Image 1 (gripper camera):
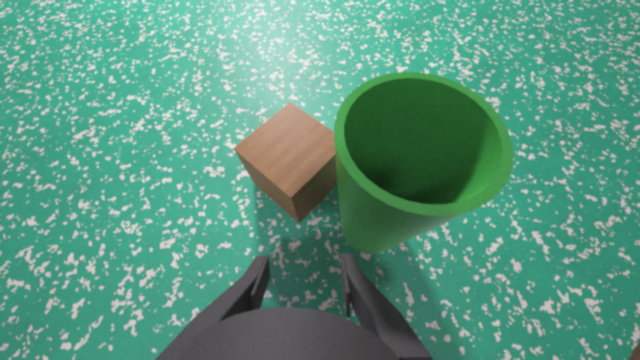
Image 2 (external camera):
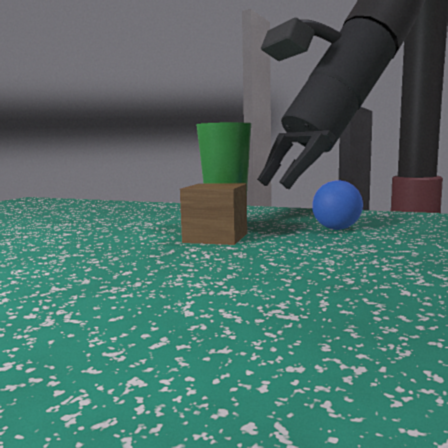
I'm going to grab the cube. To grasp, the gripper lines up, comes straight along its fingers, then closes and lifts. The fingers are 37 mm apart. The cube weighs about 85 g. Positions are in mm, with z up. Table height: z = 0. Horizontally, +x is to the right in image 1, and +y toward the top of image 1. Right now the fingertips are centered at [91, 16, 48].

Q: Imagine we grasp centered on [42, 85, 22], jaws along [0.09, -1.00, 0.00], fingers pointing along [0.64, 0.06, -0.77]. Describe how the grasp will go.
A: A finger catches its edge, and pushes it aside.
